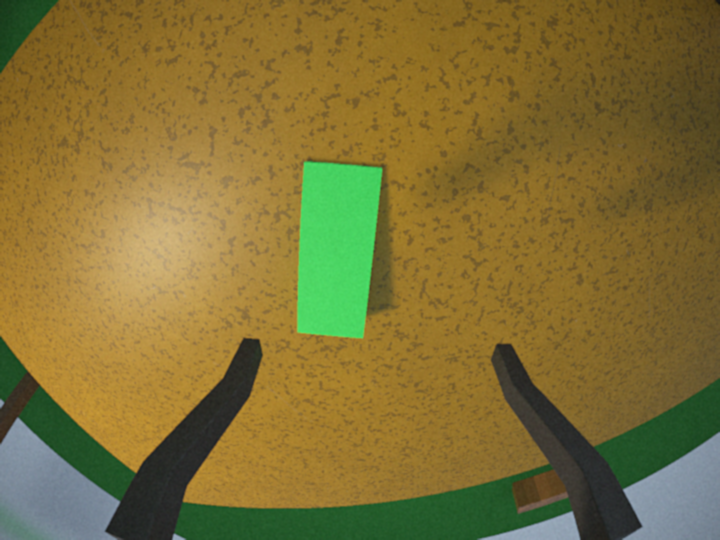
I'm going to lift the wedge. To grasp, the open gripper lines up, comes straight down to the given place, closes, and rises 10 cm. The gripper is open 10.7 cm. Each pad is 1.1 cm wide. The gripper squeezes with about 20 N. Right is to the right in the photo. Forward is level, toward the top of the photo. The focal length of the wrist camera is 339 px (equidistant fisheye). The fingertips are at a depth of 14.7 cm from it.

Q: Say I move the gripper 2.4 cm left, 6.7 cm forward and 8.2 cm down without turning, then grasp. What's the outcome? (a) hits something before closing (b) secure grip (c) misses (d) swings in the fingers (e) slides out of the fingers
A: c
